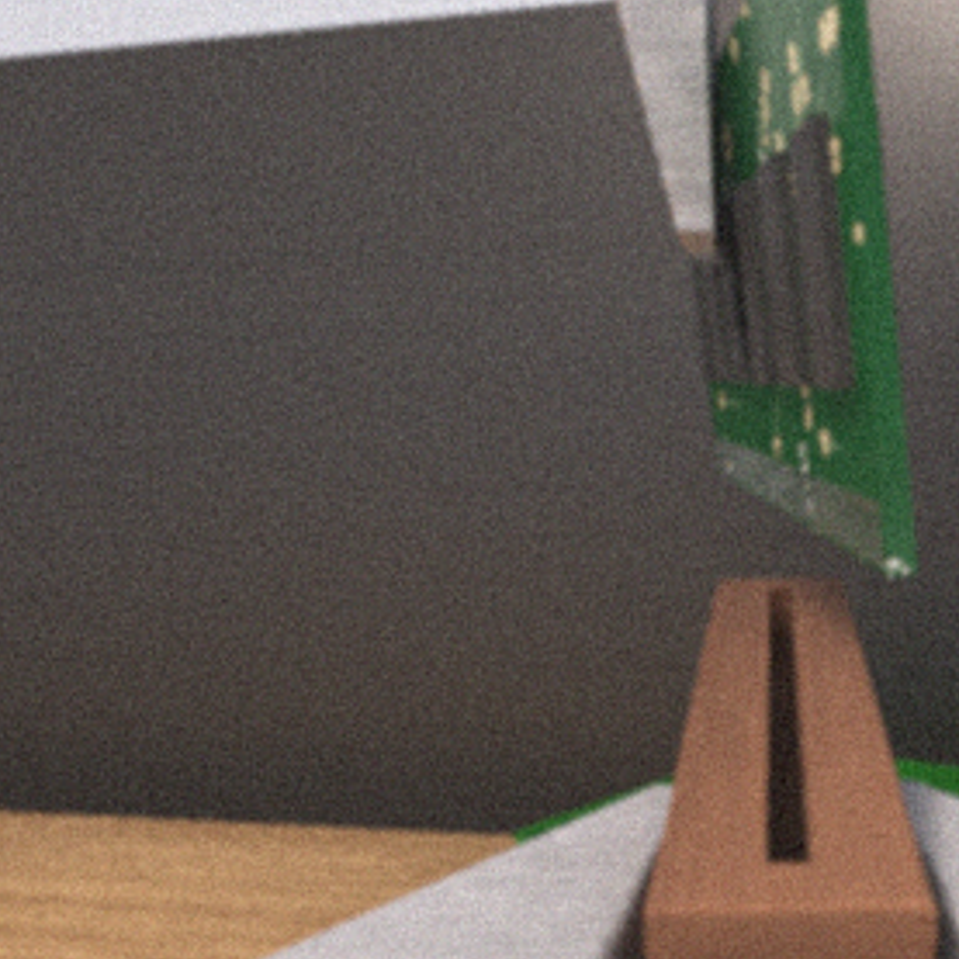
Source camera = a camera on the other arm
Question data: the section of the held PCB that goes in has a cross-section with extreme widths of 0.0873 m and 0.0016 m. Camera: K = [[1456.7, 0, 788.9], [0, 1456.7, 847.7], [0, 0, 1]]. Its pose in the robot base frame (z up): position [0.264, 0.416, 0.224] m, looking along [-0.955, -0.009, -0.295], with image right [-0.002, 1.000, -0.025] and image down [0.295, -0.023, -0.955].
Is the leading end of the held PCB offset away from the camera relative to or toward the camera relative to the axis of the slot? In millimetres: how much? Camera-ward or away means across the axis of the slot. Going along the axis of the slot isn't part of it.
9 mm away

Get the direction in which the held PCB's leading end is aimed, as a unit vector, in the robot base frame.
[-0.04, 0.09, -1.00]

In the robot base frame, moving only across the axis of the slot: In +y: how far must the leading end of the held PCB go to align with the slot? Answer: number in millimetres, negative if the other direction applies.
0

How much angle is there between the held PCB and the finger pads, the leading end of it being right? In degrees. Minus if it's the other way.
+6

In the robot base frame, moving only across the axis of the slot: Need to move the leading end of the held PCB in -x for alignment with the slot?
No

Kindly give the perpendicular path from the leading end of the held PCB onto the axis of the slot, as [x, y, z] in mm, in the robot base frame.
[9.4, -0.3, -0.3]

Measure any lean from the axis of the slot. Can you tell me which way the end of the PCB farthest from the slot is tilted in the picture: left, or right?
Left

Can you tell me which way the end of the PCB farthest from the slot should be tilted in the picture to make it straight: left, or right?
Right

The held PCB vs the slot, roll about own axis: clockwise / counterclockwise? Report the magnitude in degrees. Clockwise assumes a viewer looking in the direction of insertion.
8° counterclockwise

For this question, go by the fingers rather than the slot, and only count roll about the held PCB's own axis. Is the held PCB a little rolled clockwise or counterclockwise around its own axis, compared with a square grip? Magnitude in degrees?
8° counterclockwise

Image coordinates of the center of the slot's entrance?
[783, 675]

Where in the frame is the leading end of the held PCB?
[785, 506]

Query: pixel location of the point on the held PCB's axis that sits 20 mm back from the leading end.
[754, 247]

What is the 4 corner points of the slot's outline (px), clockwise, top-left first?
[768, 588], [792, 588], [812, 854], [764, 855]

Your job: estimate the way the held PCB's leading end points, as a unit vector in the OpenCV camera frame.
[0.12, 0.94, 0.33]

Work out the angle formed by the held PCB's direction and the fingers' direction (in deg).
6

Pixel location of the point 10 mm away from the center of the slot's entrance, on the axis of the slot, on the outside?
[781, 548]

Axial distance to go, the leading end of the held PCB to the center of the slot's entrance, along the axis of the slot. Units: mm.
12 mm

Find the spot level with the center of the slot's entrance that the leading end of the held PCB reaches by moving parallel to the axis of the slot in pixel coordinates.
[787, 651]

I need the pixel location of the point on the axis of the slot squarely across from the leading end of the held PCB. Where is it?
[780, 519]

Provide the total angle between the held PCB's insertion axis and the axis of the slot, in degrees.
6
